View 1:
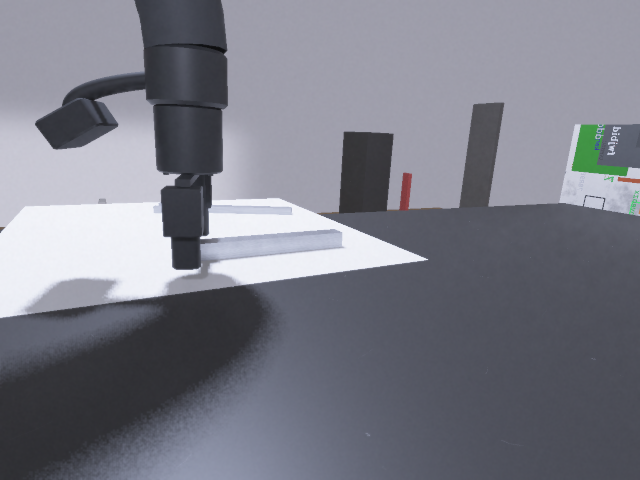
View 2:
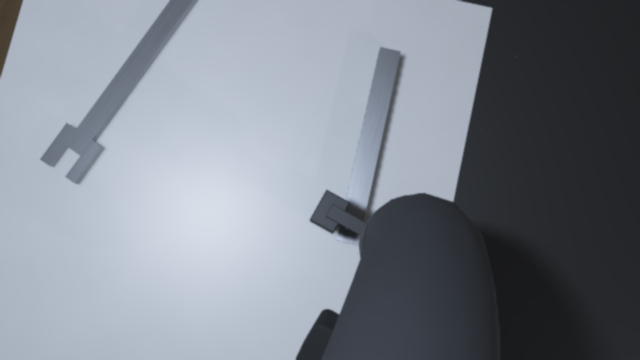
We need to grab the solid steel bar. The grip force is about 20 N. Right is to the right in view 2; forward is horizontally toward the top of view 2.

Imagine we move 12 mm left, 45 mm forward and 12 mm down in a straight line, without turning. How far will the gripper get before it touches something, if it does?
All the way
